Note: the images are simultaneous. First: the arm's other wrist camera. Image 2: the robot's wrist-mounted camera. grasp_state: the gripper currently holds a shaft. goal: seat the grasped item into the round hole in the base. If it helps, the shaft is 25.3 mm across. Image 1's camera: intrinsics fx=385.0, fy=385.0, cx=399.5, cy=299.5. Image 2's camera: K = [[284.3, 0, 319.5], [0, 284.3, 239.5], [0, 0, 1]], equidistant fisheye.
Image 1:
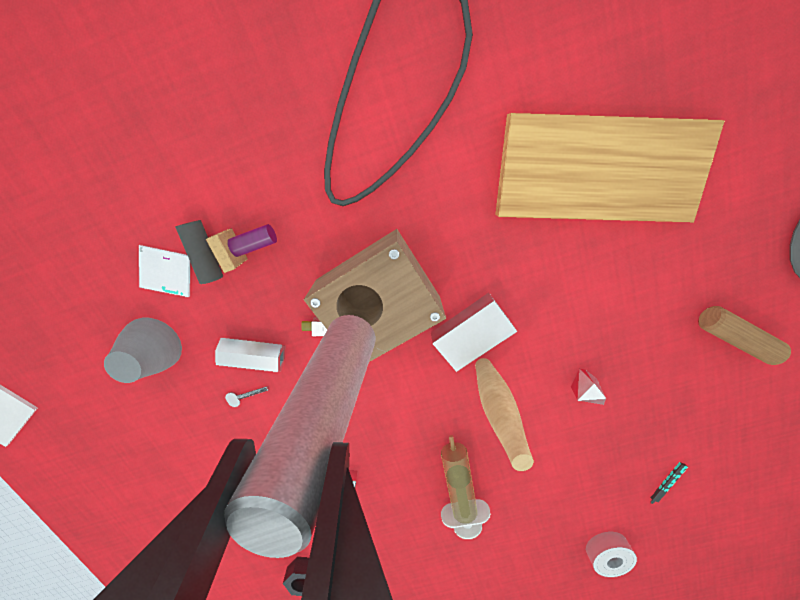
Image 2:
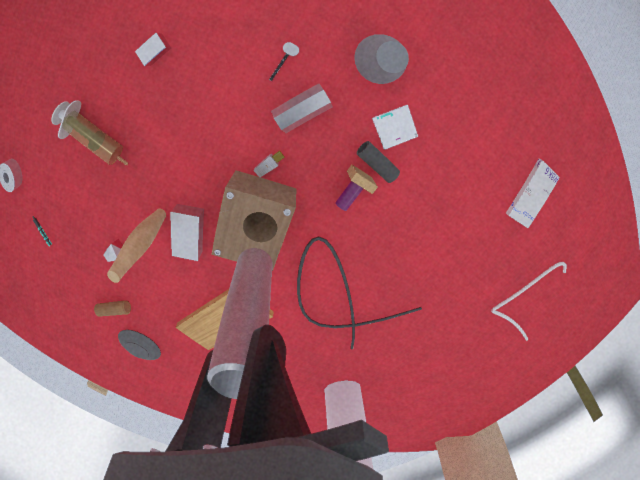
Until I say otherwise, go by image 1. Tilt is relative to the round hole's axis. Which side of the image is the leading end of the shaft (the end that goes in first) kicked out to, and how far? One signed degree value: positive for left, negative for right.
-6°

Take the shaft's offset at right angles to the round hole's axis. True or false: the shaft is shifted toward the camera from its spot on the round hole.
True

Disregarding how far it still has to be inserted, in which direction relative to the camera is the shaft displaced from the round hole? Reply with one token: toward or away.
toward

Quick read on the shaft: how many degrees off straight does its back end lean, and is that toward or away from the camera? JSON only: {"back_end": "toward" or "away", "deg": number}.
{"back_end": "away", "deg": 6}

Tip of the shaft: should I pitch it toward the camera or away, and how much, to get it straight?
Away, 6°
